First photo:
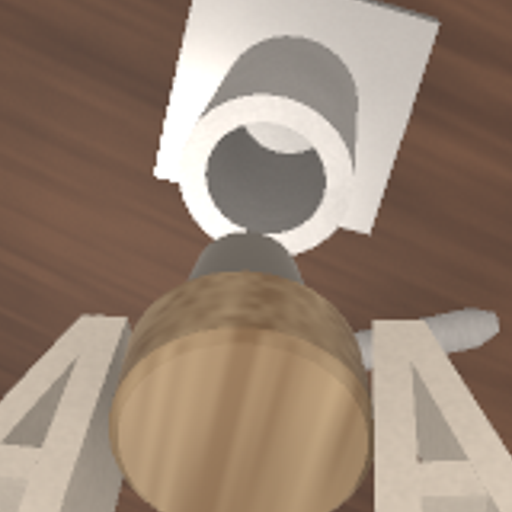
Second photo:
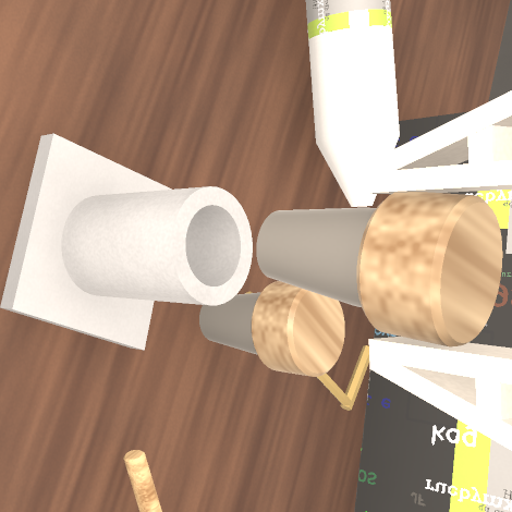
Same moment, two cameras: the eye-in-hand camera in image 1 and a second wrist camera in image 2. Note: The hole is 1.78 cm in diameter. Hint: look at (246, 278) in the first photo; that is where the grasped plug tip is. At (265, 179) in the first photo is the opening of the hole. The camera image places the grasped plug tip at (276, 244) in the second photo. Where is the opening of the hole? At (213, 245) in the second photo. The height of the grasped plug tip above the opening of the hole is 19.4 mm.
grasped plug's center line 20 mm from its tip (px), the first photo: (244, 365)
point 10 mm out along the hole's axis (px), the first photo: (256, 209)
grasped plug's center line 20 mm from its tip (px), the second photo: (382, 259)
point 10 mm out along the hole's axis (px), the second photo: (252, 245)
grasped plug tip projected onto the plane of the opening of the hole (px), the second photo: (197, 244)
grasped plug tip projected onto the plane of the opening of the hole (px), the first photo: (265, 211)

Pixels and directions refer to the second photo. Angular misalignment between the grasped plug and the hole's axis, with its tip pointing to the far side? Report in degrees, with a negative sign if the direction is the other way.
-4

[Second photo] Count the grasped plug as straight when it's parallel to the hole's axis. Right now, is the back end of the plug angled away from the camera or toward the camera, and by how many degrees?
Away from the camera, 4 degrees

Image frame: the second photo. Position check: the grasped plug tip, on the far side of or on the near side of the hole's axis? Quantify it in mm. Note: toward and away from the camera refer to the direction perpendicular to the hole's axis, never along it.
5.2 mm to the near side

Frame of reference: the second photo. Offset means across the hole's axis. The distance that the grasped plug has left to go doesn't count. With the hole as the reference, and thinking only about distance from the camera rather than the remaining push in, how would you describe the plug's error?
Closer to the camera than the target

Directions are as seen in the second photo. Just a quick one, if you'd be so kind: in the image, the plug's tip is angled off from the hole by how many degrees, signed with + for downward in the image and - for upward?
-7°

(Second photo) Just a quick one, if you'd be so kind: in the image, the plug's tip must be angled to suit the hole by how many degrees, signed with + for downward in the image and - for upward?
+7°

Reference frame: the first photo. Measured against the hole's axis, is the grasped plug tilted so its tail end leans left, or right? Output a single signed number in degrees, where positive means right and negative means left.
6

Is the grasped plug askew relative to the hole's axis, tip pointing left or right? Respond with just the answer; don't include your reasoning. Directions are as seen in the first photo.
left
